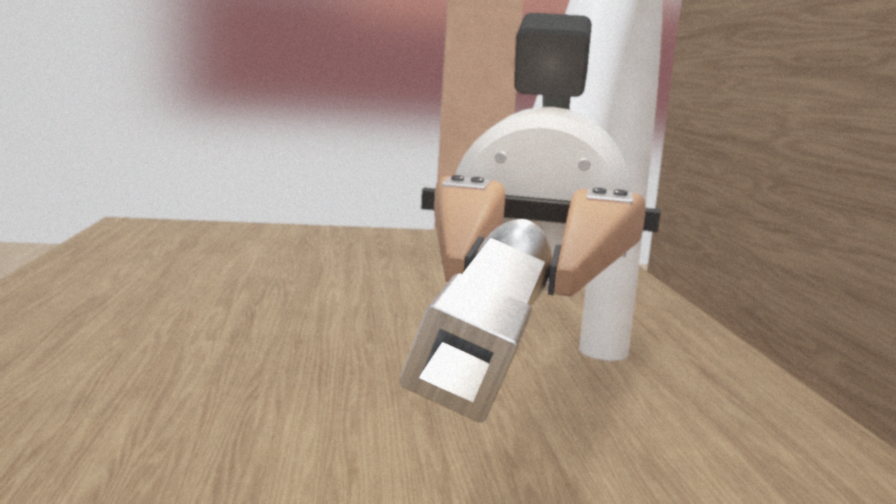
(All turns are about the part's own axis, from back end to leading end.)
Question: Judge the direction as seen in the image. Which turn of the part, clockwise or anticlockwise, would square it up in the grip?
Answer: Anticlockwise

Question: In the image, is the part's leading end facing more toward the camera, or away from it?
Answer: Toward

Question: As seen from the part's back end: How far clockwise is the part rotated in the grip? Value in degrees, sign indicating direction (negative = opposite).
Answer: -18

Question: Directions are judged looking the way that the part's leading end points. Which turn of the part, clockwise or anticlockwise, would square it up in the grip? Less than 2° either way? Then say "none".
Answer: Clockwise

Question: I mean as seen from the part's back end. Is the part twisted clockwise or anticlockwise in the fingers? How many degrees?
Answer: Anticlockwise, 18°
